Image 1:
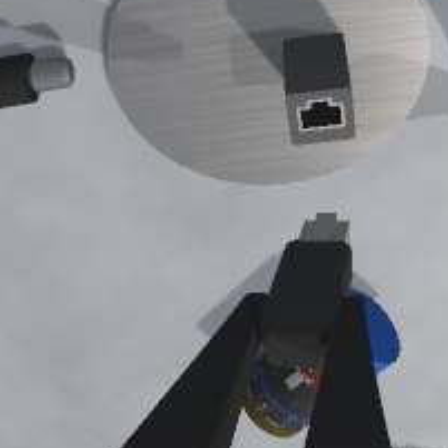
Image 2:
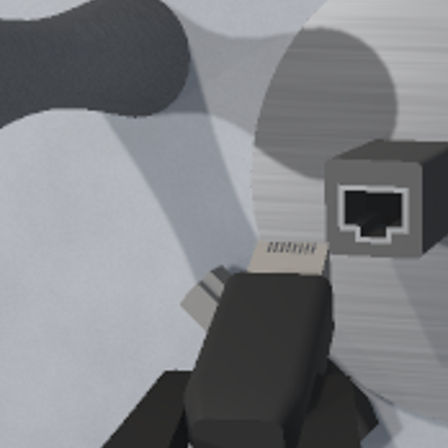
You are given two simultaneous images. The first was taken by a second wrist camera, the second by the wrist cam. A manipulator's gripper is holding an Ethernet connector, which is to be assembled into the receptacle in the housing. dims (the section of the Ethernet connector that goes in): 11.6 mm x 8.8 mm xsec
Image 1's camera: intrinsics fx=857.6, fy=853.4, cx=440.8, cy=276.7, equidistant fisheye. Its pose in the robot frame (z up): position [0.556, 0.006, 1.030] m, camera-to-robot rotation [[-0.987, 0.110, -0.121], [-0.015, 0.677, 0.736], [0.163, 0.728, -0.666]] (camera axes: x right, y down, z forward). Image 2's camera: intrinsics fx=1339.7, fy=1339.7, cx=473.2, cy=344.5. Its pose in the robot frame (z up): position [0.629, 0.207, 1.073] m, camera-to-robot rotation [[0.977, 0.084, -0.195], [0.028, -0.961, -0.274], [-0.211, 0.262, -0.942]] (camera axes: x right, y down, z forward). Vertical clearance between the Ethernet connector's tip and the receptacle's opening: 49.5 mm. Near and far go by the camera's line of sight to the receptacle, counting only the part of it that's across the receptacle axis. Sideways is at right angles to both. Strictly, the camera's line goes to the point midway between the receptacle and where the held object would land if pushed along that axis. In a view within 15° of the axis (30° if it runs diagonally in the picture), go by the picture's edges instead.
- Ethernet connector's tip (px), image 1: (328, 231)
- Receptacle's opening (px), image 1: (321, 117)
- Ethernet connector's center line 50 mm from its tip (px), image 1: (295, 345)
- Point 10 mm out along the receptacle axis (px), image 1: (323, 137)
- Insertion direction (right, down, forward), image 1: [-0.16, -0.73, 0.67]
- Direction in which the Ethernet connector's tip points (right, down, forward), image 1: [0.03, -0.52, 0.85]
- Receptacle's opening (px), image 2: (373, 209)
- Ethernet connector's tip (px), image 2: (294, 259)
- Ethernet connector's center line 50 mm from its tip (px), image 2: (241, 439)
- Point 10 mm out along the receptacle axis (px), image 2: (358, 217)
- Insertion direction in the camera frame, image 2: [0.21, -0.26, 0.94]
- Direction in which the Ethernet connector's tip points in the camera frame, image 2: [0.03, -0.52, 0.85]
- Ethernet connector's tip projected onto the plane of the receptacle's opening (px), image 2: (379, 208)
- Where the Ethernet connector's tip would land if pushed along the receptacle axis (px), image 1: (317, 117)
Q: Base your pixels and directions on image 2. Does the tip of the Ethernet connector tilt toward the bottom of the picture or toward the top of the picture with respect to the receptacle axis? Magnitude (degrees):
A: Up, 19.2 degrees
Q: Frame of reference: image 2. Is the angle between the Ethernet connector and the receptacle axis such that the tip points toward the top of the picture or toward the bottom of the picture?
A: Up
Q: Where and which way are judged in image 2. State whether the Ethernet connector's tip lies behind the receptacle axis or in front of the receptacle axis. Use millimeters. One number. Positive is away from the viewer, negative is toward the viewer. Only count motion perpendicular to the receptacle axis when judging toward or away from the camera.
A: -1.1
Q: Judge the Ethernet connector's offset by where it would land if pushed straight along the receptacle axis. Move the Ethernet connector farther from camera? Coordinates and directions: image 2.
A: Yes
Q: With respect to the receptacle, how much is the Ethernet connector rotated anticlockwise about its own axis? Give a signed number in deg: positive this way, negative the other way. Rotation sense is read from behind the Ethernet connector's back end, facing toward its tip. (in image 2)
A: -2.1
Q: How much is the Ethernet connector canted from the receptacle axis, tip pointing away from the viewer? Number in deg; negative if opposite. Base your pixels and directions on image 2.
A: +0.5
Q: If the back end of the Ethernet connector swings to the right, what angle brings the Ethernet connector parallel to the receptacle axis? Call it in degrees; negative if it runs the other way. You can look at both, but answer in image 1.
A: +10.7
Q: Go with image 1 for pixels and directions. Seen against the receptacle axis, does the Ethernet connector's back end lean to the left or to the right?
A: Left
